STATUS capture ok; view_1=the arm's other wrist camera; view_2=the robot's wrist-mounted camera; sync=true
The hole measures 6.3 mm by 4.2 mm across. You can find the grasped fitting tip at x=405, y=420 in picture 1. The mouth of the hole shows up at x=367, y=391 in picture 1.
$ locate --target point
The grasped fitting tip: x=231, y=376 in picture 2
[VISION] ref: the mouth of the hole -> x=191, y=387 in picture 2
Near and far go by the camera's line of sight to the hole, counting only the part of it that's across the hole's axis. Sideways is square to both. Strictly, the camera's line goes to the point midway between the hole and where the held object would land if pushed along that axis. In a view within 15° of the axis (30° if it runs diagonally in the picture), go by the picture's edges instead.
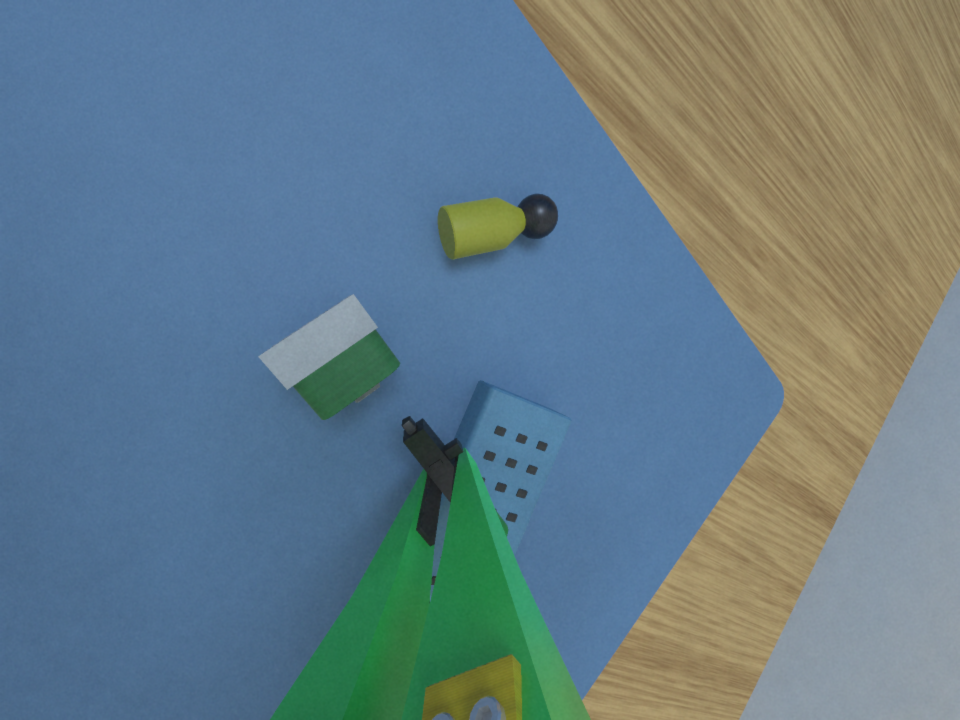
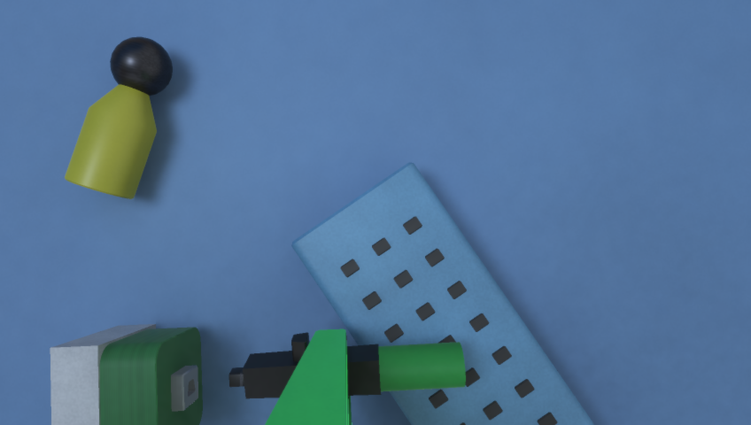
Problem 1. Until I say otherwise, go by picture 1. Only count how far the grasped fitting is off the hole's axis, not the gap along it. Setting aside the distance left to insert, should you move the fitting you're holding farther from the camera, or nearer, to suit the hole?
Farther
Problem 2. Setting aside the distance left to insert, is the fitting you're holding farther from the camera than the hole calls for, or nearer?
Nearer
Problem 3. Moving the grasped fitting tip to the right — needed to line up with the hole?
no
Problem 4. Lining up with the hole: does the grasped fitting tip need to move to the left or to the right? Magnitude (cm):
left, 0.45 cm
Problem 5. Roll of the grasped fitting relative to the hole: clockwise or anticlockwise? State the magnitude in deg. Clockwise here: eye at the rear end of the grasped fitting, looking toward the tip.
Unclear from this view: probably between 1 degree clockwise and 28 degrees anticlockwise. I'd look again from closer, or from another side.
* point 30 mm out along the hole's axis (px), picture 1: x=412, y=448
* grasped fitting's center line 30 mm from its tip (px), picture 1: x=449, y=475
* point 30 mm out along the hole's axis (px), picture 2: x=289, y=382
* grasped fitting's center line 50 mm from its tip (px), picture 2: x=405, y=367
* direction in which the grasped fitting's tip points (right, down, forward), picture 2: [-1.00, 0.06, 0.01]
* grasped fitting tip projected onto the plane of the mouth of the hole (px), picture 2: x=178, y=378
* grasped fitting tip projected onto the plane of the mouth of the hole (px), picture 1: x=381, y=388
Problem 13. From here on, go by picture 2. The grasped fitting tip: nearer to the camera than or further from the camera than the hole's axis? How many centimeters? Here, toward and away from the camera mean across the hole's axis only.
nearer, 1.07 cm
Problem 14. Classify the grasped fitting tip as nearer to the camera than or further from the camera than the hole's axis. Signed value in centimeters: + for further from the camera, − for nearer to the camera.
-1.07
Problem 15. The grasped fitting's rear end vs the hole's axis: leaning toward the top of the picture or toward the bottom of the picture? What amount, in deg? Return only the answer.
up, 1 degree
